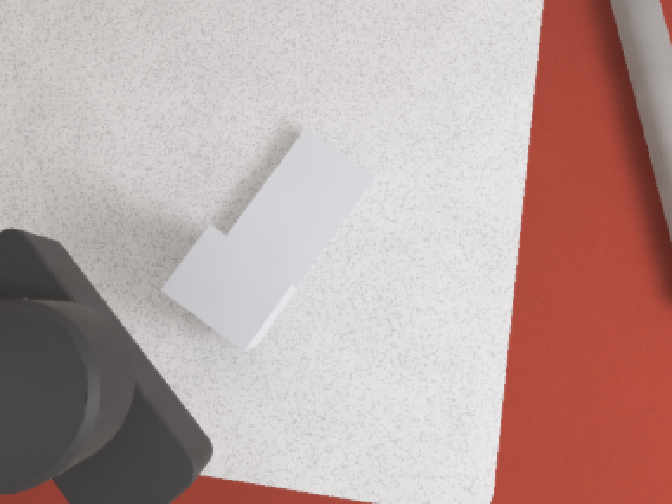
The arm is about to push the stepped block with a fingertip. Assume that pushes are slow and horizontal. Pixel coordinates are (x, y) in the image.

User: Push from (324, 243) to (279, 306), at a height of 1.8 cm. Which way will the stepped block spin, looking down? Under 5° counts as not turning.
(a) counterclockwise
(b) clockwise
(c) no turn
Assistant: b
